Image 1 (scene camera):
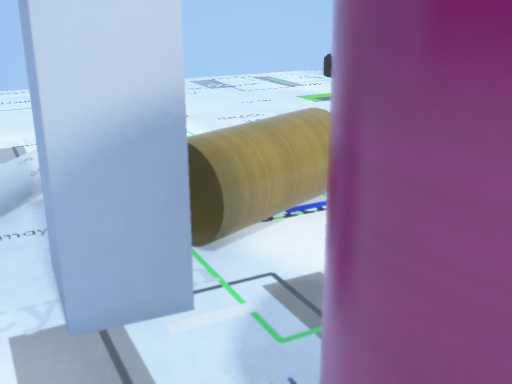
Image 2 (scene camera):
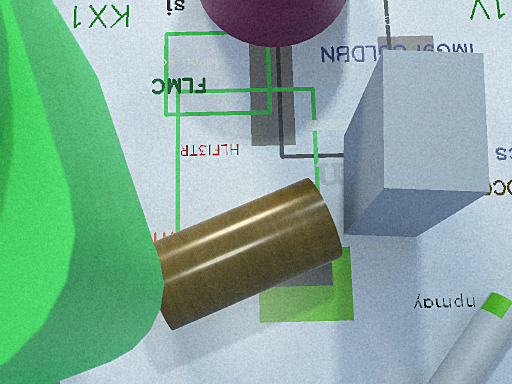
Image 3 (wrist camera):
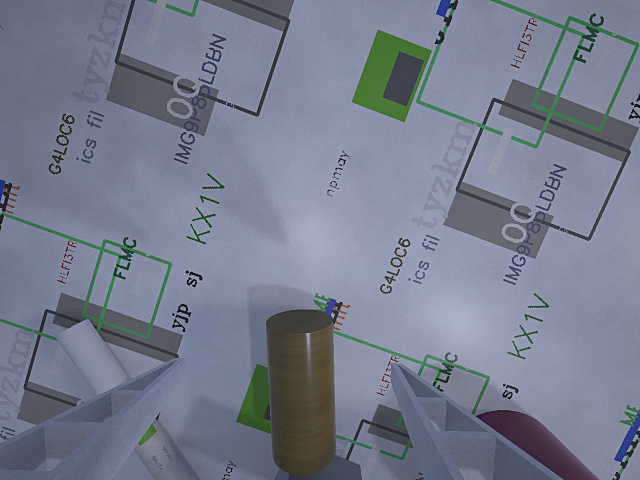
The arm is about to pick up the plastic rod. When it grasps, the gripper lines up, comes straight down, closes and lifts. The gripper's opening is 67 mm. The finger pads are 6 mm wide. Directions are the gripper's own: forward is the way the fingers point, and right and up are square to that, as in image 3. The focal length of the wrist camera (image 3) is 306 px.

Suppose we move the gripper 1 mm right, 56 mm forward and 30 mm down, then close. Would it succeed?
Yes

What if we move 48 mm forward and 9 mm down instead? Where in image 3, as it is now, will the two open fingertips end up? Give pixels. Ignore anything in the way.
(229, 333) and (367, 336)

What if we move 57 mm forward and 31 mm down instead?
(235, 366) and (363, 369)

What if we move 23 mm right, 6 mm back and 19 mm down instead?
(250, 435) and (465, 441)

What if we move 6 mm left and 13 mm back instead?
(143, 389) and (378, 395)

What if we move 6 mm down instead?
(185, 385) and (389, 389)

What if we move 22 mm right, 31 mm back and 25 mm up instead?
(219, 331) and (529, 338)
